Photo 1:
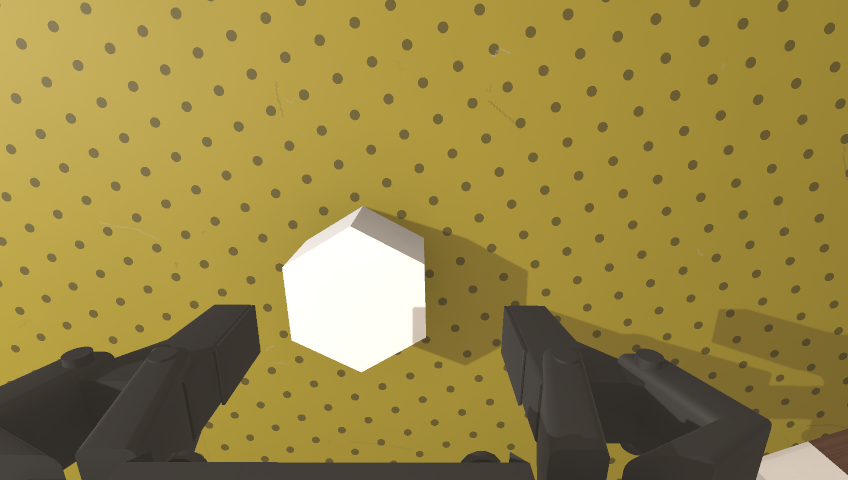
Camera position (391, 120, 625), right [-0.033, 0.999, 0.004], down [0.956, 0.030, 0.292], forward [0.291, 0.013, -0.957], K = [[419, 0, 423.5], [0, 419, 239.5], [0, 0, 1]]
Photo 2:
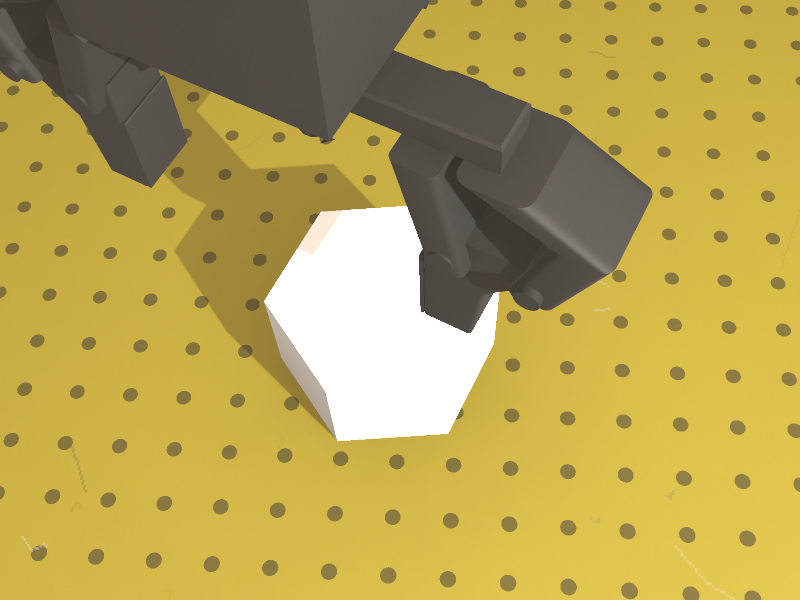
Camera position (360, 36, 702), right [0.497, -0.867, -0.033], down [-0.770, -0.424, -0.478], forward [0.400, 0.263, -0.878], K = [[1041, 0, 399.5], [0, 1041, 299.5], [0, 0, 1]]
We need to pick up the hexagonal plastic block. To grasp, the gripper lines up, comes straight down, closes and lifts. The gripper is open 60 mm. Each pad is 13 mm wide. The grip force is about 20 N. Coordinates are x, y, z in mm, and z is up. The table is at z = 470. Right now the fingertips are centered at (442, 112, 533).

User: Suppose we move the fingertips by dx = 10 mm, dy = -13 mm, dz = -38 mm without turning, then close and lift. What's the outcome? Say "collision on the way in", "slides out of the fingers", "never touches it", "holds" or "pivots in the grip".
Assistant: holds

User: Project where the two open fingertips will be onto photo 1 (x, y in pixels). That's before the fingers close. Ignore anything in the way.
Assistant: (264, 298) and (442, 299)

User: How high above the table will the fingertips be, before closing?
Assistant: 26 mm

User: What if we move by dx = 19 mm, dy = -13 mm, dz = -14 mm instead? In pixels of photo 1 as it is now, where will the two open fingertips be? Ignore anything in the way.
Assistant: (235, 362) and (442, 362)

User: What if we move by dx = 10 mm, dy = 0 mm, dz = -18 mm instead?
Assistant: (284, 327) and (488, 328)

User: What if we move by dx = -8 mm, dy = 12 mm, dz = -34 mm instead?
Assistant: (333, 254) and (522, 255)

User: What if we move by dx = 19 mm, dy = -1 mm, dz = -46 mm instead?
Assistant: (307, 312) and (472, 313)

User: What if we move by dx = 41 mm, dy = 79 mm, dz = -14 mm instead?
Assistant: (545, 431) and (739, 432)

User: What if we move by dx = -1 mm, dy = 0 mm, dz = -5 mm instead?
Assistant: (265, 315) and (499, 316)

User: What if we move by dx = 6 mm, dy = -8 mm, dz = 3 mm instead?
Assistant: (221, 356) and (467, 357)
